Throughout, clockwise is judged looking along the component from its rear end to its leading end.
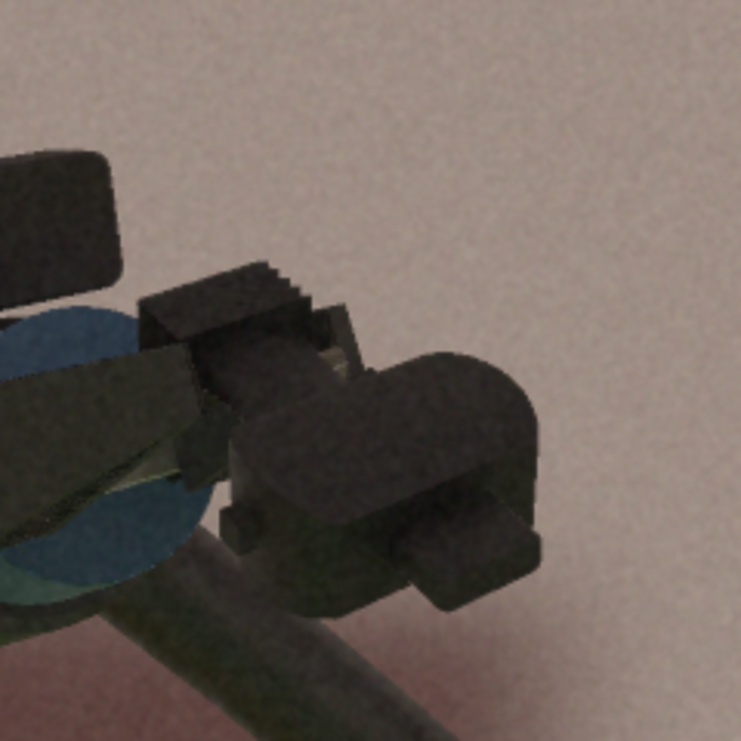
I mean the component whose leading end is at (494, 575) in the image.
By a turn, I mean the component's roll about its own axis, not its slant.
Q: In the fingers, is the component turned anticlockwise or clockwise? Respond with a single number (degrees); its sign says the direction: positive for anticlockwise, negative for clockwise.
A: -5.8
